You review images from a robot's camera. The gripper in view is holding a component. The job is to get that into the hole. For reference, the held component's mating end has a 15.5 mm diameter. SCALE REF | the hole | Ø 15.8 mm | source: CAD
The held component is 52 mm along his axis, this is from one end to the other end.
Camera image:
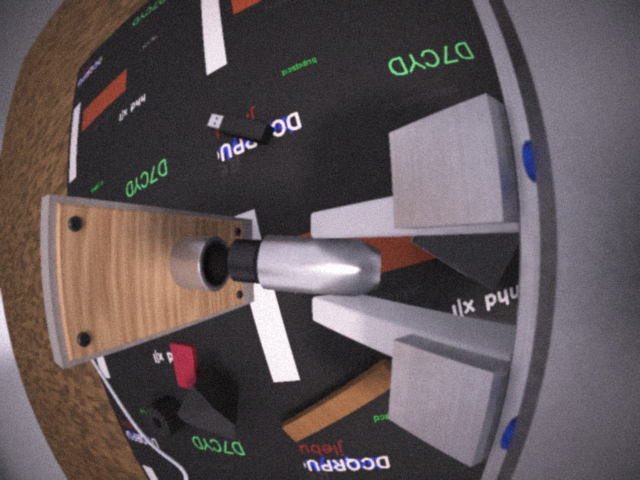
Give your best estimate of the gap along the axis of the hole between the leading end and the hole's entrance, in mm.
6.3 mm
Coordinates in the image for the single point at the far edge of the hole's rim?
[228, 264]
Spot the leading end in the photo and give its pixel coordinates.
[231, 259]
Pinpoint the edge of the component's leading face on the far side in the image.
[237, 259]
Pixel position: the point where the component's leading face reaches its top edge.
[232, 244]
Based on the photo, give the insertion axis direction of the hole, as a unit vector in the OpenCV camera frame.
[-0.96, 0.02, 0.28]
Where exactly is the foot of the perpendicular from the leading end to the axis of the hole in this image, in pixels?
[230, 264]
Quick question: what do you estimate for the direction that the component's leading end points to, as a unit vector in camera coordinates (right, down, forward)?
[-0.99, -0.04, 0.16]
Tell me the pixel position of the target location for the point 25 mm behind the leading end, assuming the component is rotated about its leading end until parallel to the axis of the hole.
[295, 260]
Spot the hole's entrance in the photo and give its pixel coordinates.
[216, 264]
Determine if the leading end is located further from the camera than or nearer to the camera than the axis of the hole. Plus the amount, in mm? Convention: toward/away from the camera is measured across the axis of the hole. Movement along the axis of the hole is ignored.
further, 0.8 mm
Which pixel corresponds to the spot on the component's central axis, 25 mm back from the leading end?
[298, 264]
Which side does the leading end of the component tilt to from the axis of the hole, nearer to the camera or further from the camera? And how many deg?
nearer, 7 degrees
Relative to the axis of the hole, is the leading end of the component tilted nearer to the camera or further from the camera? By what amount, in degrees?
nearer, 7 degrees
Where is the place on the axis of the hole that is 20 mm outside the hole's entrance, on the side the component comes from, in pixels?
[263, 265]
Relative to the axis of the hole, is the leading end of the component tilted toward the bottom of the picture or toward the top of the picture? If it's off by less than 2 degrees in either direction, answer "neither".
up
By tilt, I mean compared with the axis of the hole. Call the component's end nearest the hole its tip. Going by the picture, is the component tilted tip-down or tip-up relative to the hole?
tip-up
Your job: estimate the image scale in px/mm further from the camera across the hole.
1.6
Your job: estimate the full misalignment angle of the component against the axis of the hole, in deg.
8 degrees
